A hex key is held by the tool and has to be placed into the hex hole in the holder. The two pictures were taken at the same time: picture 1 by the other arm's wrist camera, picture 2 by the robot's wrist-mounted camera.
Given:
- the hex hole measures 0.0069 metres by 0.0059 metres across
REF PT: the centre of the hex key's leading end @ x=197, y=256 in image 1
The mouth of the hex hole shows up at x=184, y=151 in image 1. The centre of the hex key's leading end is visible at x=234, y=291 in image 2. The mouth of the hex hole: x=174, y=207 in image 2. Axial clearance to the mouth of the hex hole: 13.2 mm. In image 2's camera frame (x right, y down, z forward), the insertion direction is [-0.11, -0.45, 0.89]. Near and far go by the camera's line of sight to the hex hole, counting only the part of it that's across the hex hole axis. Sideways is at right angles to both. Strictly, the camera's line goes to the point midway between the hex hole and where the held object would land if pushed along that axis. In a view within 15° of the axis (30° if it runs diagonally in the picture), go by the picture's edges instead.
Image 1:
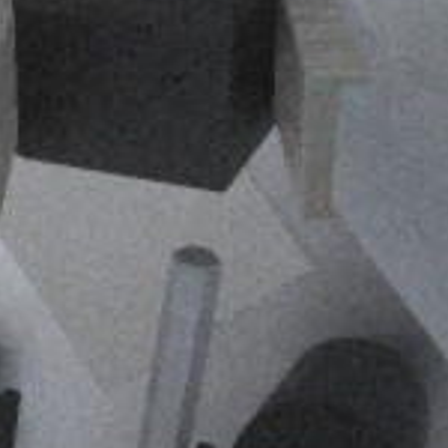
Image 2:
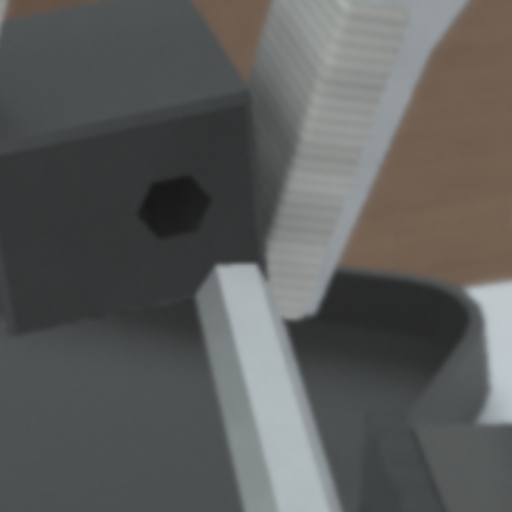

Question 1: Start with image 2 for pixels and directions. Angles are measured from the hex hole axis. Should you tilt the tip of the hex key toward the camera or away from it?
toward

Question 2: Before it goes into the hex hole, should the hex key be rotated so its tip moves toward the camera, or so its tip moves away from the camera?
It should be rotated so its tip moves toward the camera.

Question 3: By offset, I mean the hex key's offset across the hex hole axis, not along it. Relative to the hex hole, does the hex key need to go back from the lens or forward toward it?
Forward toward the lens, 1.2 mm.

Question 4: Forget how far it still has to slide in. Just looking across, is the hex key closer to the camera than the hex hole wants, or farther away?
farther away

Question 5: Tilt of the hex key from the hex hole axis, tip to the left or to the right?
Right

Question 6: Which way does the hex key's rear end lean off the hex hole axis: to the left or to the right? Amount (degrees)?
6° left
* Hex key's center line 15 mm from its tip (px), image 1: x=178, y=367
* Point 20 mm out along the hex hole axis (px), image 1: x=180, y=308
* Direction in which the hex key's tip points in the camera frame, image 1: [0.15, -0.95, -0.29]
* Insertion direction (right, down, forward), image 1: [0.01, -0.96, -0.28]
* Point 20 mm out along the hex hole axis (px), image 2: x=236, y=335
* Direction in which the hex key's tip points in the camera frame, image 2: [0.02, -0.43, 0.90]
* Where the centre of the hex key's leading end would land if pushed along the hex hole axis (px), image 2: x=193, y=210
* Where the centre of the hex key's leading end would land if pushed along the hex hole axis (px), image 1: x=200, y=151
